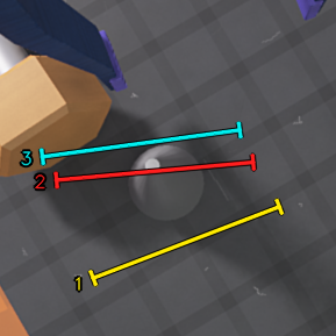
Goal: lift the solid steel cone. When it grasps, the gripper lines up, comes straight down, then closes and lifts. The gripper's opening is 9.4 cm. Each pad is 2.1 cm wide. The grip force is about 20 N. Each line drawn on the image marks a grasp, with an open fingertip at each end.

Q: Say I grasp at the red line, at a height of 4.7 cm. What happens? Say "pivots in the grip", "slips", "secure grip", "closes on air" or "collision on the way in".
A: secure grip
